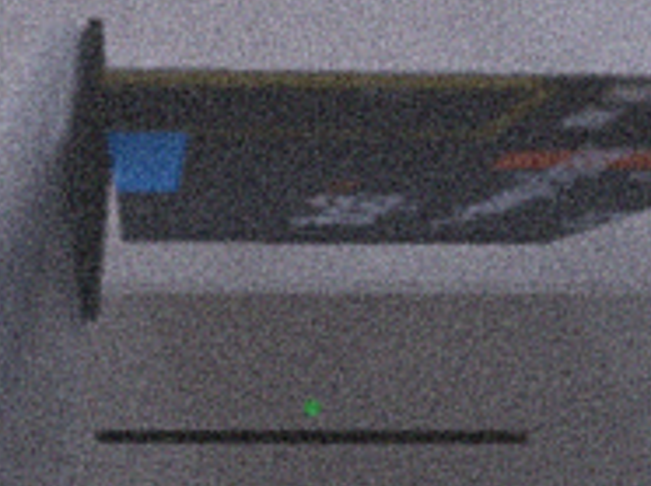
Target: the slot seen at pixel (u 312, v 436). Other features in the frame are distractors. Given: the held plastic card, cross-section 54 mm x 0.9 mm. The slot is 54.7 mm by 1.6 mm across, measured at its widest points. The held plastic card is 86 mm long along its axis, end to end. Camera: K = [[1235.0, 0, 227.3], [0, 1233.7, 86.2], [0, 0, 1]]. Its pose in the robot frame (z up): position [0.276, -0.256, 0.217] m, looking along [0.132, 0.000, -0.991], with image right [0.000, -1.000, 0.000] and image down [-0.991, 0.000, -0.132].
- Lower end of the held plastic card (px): [335, 240]
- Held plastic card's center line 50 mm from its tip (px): [423, 177]
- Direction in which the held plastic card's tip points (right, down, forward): [-0.07, 0.23, 0.97]
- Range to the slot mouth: 16.3 cm
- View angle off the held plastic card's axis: 11°
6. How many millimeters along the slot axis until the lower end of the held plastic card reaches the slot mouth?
Hard to tell when looking along the axis: about 0 to 13 mm. A side view would settle it.
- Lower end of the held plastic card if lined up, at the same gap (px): [314, 440]
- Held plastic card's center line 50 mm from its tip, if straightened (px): [385, 236]
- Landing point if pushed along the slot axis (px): [333, 240]
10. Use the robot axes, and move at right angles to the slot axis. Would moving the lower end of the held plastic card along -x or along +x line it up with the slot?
-x
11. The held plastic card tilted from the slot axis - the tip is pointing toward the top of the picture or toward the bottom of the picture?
Down
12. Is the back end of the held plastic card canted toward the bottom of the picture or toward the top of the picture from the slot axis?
Up
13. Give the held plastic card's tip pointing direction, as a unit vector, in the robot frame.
[-0.10, 0.07, -0.99]
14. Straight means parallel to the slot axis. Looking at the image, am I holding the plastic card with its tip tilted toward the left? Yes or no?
Yes
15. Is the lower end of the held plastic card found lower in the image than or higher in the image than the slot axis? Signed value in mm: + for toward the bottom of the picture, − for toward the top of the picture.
-24.6
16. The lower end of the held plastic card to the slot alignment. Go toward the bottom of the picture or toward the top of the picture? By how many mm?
Down, 24.6 mm
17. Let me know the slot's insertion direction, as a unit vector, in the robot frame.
[0.00, 0.00, -1.00]
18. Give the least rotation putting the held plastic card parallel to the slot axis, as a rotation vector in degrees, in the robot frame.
[-4, -6, 0]
